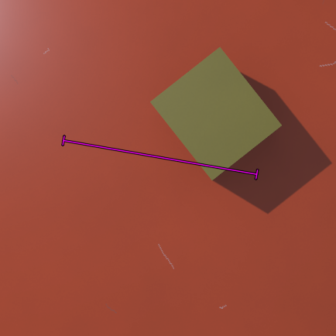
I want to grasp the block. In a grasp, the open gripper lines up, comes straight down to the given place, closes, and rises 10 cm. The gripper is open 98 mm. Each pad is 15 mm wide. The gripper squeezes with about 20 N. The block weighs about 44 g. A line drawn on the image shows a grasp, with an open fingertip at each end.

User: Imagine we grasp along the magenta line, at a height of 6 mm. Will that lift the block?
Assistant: No.
